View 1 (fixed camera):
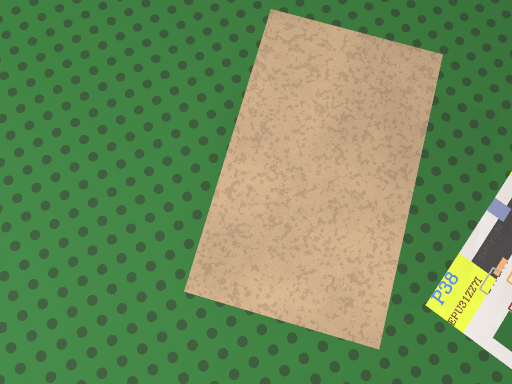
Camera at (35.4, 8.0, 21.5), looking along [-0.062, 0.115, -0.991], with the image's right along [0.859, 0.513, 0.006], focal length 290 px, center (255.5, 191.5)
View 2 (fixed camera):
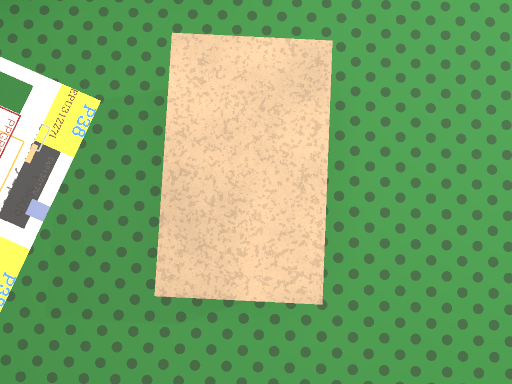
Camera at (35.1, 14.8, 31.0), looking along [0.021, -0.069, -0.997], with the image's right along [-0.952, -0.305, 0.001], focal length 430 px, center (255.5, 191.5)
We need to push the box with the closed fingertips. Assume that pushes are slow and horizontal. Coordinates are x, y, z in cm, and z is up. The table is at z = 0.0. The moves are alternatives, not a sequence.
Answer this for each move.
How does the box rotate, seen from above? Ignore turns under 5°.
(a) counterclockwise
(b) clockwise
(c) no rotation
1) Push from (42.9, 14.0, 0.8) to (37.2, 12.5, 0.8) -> c
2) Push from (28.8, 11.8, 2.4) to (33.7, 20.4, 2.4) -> b
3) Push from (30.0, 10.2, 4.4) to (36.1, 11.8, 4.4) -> c
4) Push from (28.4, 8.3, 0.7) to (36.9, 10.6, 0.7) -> a
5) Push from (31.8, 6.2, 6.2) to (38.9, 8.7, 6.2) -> a
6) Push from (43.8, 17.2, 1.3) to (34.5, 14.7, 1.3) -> a
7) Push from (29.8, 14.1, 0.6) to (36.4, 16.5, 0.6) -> b
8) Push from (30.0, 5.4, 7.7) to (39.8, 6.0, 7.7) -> a
